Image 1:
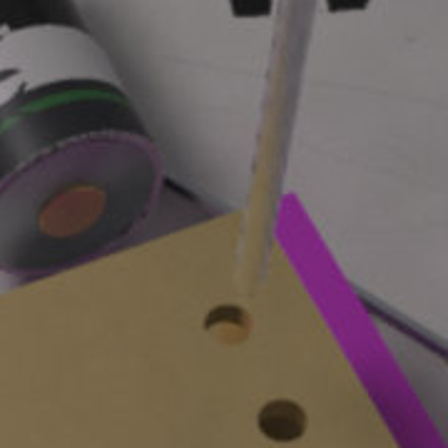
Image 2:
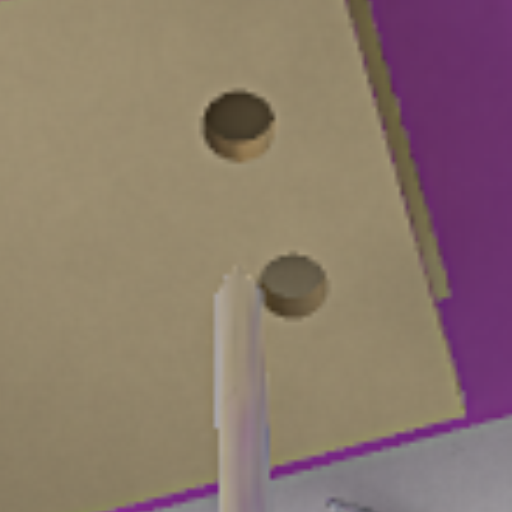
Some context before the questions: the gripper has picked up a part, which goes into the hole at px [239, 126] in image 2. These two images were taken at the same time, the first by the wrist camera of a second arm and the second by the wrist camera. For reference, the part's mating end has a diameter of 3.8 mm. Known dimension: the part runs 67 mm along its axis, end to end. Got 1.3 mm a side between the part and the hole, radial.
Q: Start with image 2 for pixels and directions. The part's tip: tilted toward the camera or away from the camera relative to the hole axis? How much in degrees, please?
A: 1° away
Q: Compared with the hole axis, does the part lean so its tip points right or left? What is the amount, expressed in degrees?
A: 1° left
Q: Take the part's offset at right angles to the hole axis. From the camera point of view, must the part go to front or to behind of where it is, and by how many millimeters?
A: To front, 6 mm
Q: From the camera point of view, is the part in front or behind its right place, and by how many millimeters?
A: Behind, 6 mm
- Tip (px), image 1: (245, 305)
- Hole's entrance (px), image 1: (228, 324)
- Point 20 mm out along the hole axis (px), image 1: (242, 229)
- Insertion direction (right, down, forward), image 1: [0.00, 0.44, 0.90]
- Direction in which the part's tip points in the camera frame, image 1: [-0.02, 0.46, 0.89]
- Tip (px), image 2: (238, 267)
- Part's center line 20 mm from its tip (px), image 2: (242, 387)
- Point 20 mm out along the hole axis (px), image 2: (237, 235)
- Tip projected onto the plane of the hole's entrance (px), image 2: (239, 195)
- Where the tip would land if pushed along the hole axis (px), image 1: (235, 365)
